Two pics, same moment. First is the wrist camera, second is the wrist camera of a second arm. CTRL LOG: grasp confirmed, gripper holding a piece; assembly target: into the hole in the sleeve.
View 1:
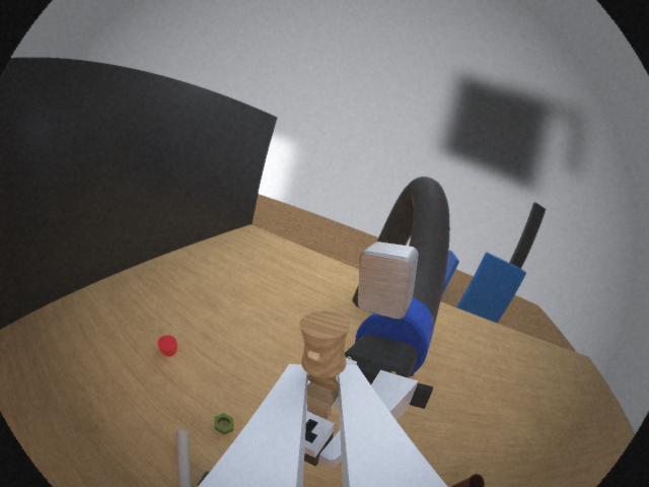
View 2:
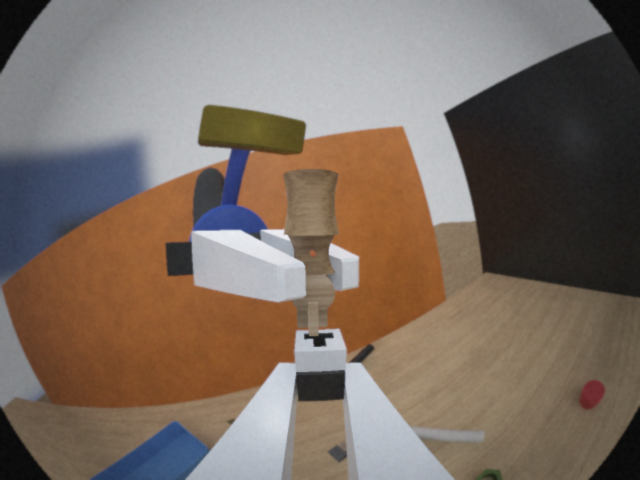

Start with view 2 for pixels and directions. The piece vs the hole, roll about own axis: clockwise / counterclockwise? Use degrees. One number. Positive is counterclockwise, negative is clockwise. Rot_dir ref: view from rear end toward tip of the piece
2
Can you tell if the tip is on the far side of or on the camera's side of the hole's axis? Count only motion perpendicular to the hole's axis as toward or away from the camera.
Camera's side
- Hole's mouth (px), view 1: x=307, y=429
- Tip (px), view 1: x=322, y=408
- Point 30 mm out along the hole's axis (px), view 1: x=303, y=391
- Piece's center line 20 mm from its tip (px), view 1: x=323, y=379
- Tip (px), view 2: x=312, y=329
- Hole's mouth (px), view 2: x=319, y=339
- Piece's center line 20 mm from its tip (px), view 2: x=311, y=266
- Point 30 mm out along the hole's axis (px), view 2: x=317, y=256
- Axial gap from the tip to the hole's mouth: 8.3 mm
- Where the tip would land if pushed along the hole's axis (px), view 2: x=313, y=351
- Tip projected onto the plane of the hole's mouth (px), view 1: x=322, y=417
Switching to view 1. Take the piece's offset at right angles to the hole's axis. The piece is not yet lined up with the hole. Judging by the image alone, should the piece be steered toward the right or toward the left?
Toward the left
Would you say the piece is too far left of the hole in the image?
No
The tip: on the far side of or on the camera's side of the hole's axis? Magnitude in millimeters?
6.1 mm to the far side
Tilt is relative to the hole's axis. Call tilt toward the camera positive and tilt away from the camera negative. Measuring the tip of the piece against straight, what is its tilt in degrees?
+2°
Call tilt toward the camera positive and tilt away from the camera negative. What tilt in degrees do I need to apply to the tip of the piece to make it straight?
-2°
